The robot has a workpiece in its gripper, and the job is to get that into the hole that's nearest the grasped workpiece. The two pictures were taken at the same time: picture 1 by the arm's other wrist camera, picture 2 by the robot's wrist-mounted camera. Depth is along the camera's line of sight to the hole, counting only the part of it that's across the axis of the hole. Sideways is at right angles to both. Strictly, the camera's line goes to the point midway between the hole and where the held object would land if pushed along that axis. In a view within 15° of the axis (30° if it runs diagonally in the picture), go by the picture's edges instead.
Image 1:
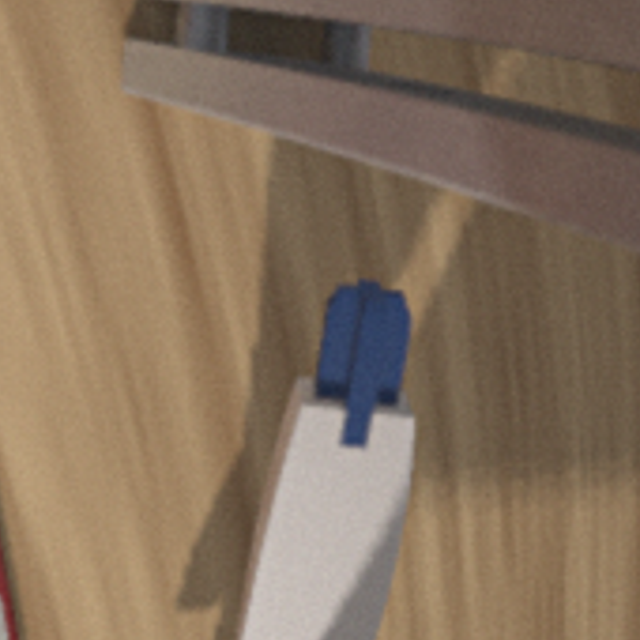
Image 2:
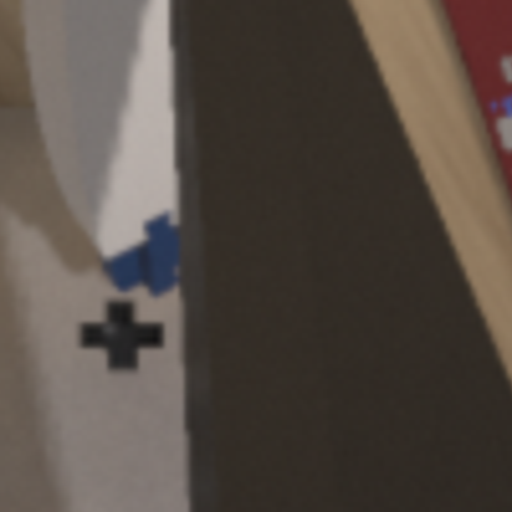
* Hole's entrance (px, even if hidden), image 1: x=412, y=149
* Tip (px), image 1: x=372, y=290
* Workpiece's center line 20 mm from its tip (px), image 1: x=333, y=506
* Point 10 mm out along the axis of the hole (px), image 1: x=394, y=269
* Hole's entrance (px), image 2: x=121, y=335
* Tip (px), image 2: x=147, y=273
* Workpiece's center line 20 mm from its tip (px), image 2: x=130, y=135
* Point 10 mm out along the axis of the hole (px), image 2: x=123, y=283
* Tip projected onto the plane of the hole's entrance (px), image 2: x=143, y=335
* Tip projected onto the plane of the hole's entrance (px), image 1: x=394, y=147
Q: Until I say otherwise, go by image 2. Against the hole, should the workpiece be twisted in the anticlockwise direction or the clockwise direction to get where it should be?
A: clockwise
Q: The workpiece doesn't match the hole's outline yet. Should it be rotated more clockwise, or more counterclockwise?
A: It should be rotated more clockwise.
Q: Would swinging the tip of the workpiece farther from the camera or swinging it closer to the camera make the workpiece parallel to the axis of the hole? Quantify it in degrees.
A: 4° farther
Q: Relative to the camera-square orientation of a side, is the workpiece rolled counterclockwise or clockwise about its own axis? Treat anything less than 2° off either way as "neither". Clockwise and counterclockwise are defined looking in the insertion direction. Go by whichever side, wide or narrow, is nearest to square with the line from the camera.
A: Counterclockwise
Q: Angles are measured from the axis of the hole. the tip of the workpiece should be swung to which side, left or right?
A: left
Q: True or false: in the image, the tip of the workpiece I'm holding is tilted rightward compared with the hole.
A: True
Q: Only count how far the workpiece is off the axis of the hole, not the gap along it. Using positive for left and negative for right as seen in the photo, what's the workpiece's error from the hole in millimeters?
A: -2.1 mm
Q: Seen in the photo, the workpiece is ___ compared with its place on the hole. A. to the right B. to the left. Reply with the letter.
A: A
